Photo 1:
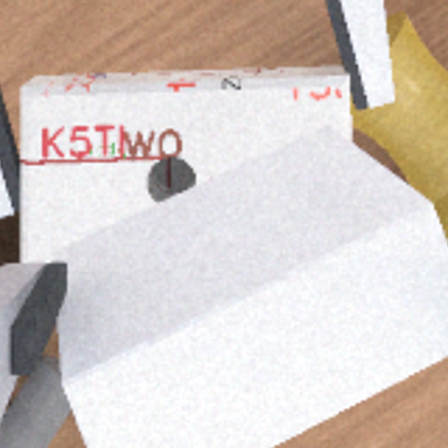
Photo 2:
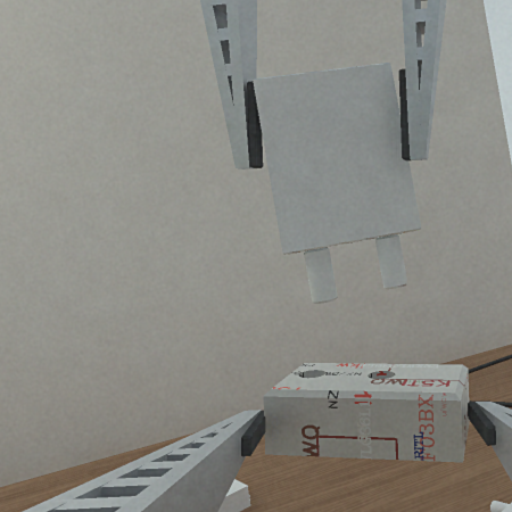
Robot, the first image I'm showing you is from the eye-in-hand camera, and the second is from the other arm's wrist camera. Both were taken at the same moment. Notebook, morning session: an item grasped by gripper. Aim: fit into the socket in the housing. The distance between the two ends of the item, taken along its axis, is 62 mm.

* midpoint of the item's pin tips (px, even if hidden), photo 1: [199, 211]
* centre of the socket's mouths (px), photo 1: [237, 179]
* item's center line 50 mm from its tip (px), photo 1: [260, 322]
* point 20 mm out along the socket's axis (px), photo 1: [236, 206]
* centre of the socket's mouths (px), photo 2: [346, 374]
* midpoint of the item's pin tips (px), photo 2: [361, 294]
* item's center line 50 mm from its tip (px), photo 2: [329, 118]
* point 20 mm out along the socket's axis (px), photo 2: [344, 302]
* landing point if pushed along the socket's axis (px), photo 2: [364, 374]
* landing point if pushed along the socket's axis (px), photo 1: [204, 181]
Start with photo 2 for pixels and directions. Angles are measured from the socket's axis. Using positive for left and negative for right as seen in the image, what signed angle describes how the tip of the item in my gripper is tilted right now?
-8°
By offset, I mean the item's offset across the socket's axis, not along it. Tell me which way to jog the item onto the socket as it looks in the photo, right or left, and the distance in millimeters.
Left, 4.8 millimeters
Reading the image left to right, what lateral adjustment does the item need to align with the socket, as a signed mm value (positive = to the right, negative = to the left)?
-4.8 mm
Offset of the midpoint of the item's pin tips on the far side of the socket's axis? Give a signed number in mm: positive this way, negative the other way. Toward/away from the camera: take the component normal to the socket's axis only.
-1.3
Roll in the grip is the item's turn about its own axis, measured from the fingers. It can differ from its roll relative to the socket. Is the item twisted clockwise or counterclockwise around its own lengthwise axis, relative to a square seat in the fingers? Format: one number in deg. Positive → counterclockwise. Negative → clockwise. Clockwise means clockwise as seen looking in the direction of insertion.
21
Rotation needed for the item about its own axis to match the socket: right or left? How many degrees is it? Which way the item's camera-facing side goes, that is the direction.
left, 21°
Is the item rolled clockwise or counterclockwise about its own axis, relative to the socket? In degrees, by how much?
counterclockwise, 21°
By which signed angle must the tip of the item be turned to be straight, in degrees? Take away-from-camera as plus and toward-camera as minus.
+4°
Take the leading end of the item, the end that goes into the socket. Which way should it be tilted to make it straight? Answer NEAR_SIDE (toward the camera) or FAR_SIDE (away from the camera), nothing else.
FAR_SIDE
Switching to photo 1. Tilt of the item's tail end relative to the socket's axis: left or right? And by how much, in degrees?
right, 9°
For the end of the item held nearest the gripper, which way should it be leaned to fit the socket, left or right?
left
